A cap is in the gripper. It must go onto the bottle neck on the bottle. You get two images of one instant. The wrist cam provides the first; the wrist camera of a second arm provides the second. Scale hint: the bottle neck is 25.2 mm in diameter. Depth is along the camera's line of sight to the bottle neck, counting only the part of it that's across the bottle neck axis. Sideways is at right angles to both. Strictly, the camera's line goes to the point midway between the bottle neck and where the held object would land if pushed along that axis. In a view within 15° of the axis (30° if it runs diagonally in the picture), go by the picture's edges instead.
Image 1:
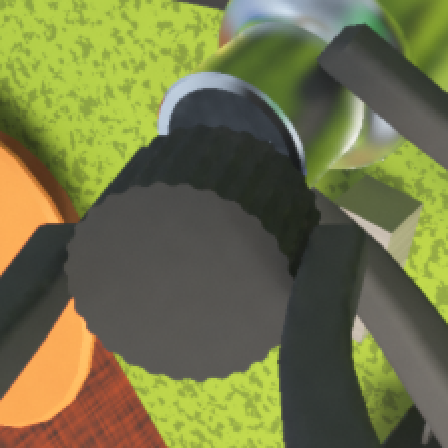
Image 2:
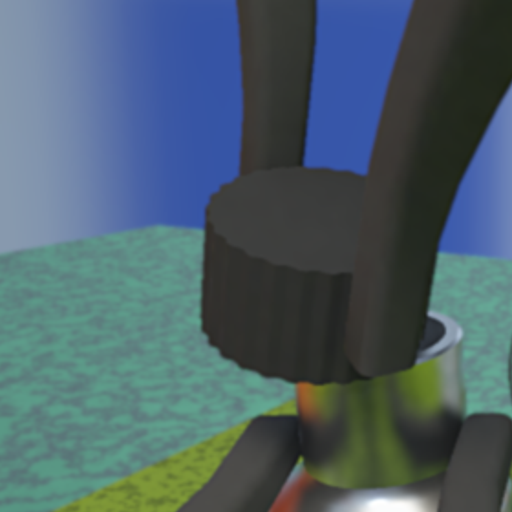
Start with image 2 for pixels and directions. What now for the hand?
Tilt the cap's tail end 11 degrees to the left and 14 degrees further from the camera, pivoting on its leading end. Shift the cap 8.2 mm to the right and 3.2 mm further from the camera. Then slide it straight on.
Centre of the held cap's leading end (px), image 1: (217, 219)
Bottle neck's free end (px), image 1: (228, 151)
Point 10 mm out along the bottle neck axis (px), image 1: (189, 187)
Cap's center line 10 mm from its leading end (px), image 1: (196, 256)
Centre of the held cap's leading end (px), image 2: (316, 320)
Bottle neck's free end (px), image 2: (376, 335)
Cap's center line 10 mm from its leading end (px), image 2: (323, 260)
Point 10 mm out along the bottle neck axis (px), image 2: (370, 272)
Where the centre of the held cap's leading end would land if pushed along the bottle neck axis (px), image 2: (319, 351)
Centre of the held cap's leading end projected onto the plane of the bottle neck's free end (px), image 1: (235, 201)
